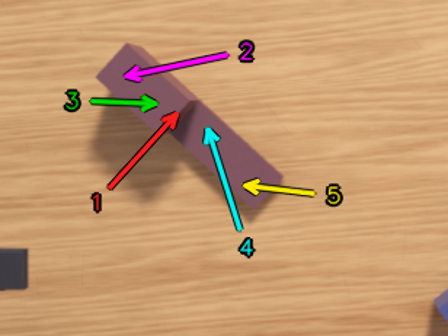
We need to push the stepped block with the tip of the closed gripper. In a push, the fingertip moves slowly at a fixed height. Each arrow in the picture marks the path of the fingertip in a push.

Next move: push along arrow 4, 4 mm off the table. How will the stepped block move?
It slides, and turns counterclockwise by about 25° (seen from above).

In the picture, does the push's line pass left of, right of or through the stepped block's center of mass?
Right of it

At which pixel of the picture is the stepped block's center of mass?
[168, 104]

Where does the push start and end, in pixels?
From [239, 228] to [208, 129]
